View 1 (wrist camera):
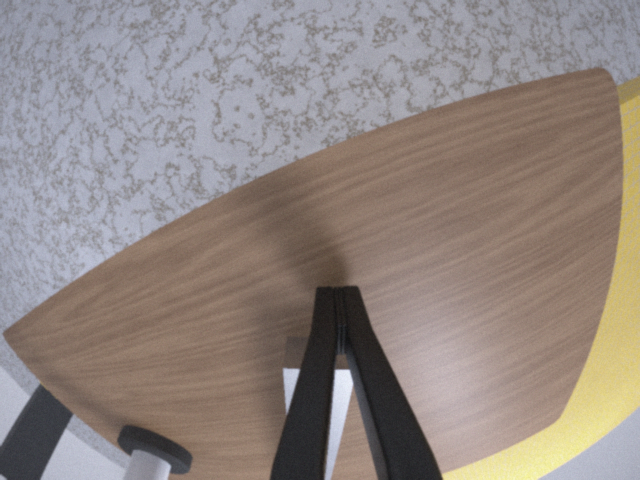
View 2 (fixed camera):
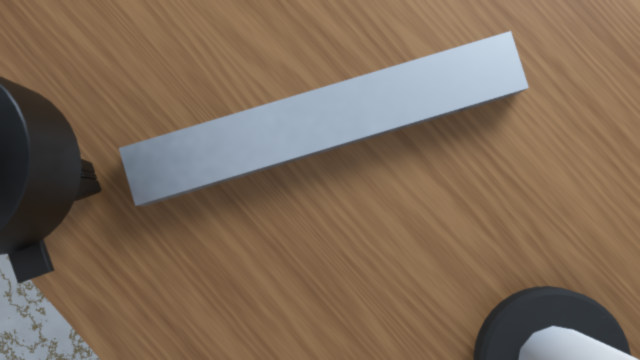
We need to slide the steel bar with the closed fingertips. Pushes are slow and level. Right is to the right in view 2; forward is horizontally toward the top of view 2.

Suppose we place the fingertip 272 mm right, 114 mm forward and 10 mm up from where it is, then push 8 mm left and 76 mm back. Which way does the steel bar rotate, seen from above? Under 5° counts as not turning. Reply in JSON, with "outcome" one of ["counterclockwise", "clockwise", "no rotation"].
{"outcome": "clockwise"}
